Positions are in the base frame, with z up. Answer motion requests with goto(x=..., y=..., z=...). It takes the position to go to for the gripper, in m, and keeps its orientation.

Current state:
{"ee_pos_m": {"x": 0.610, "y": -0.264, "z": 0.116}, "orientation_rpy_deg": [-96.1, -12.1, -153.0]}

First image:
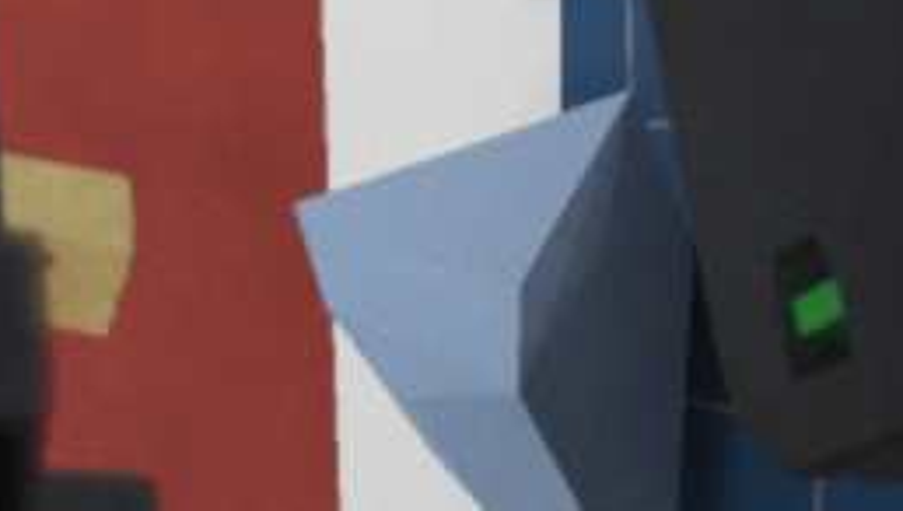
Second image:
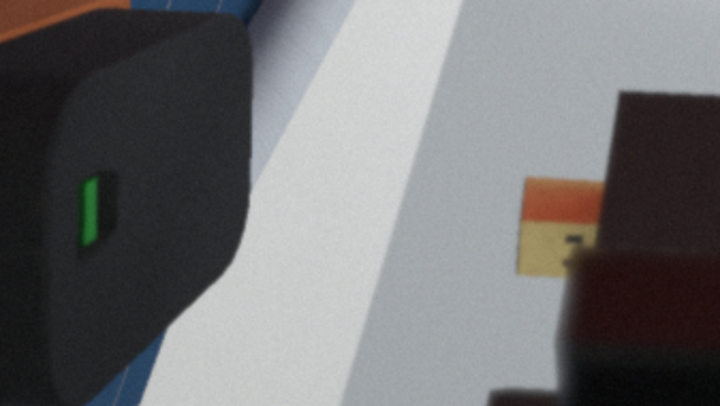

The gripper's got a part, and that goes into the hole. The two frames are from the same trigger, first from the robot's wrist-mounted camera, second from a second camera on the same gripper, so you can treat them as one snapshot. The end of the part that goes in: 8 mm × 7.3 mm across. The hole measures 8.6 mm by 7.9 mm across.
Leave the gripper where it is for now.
goto(x=0.610, y=-0.264, z=0.116)
